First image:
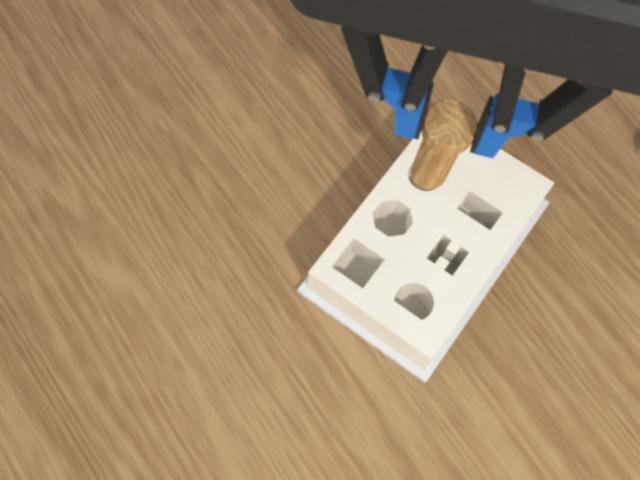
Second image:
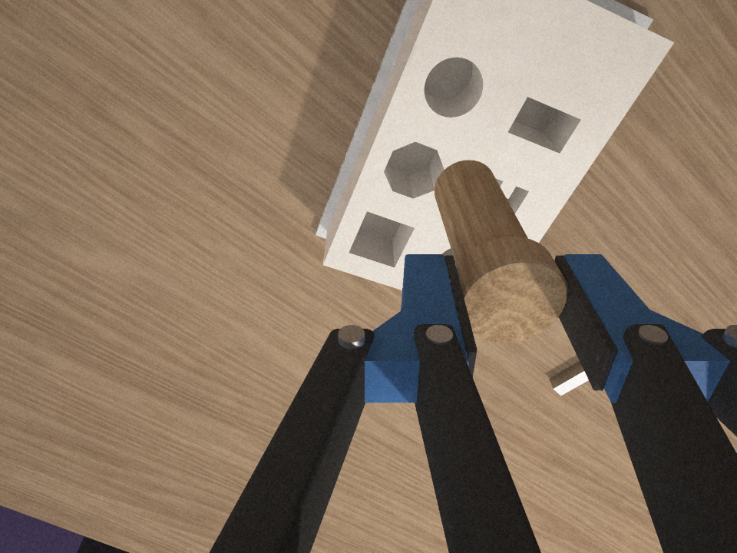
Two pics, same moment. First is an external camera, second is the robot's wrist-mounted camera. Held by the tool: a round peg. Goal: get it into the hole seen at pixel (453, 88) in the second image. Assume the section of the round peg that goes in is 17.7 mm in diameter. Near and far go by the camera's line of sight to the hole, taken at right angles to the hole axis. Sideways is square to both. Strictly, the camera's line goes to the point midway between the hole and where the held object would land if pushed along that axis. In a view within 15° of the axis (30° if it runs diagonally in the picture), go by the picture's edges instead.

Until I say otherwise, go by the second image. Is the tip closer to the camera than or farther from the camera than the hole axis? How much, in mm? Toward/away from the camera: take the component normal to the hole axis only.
Farther, 15.9 mm

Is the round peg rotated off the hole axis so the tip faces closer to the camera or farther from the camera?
Closer

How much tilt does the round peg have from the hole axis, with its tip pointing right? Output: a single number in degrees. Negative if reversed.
-1
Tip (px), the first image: [428, 172]
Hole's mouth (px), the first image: [425, 174]
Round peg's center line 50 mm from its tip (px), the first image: [450, 125]
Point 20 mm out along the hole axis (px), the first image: [431, 158]
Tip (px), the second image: [464, 188]
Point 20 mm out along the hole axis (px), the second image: [462, 106]
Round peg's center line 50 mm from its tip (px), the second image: [510, 297]
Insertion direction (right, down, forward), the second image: [0.00, -0.57, 0.82]
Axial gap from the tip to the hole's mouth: 38.3 mm
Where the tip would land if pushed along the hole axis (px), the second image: [447, 140]
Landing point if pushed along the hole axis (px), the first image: [417, 204]
